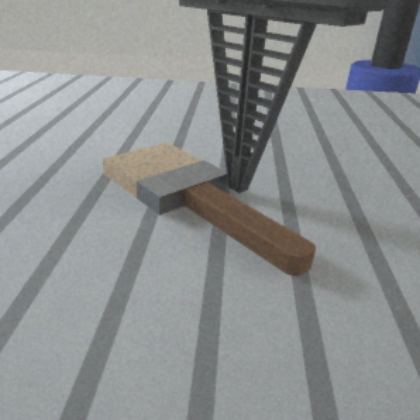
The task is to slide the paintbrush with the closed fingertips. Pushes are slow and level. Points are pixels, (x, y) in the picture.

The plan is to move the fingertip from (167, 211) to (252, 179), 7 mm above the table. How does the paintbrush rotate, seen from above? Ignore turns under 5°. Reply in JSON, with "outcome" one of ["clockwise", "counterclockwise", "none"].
{"outcome": "counterclockwise"}

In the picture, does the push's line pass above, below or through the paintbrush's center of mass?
Below it

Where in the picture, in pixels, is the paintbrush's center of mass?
(187, 188)

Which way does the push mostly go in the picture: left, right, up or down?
right
